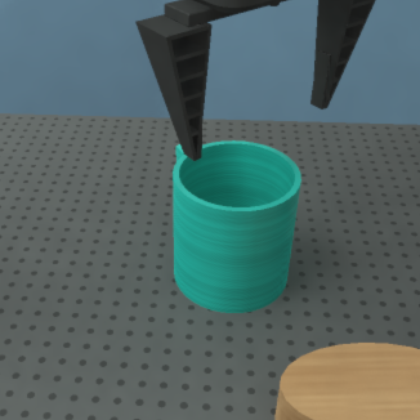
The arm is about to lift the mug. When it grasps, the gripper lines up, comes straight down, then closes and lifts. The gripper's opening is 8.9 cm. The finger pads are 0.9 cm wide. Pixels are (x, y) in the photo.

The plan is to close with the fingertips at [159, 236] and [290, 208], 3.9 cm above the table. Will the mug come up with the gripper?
Yes.
